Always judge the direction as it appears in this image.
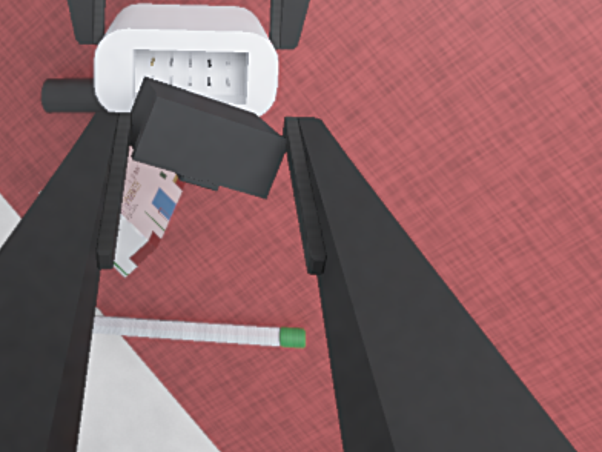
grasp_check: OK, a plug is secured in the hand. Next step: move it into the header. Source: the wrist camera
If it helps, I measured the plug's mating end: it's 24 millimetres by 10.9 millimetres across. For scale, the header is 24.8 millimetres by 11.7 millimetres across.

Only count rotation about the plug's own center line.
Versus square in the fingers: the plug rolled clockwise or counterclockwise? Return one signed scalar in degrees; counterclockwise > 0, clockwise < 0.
-20
